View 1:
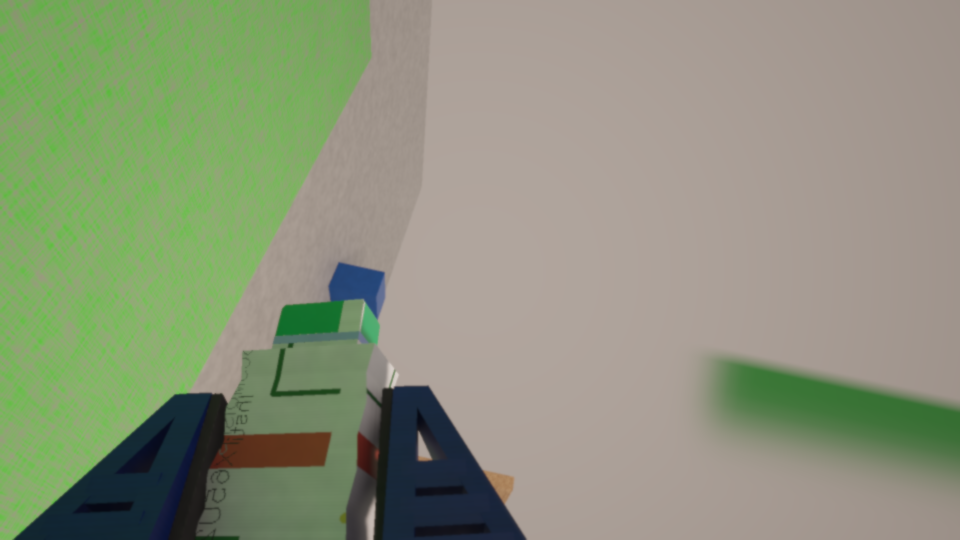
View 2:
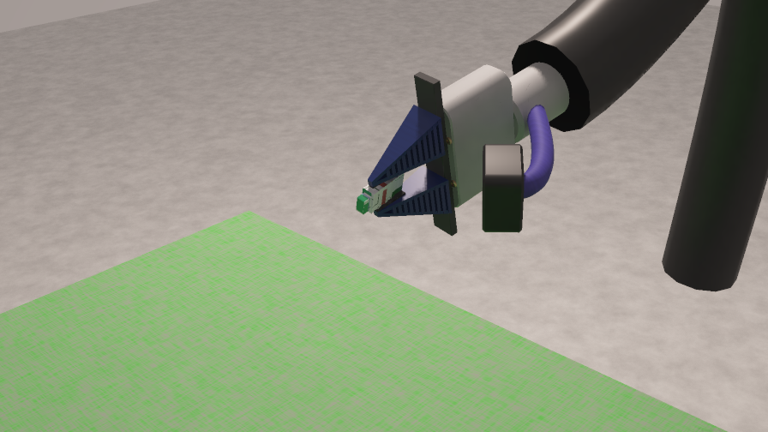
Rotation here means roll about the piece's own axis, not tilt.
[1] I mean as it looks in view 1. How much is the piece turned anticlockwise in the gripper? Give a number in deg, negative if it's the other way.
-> 13
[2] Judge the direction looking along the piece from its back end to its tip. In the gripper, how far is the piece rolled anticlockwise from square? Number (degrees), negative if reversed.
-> 13
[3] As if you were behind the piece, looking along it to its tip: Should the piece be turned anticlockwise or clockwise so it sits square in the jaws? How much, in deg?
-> clockwise, 13 degrees
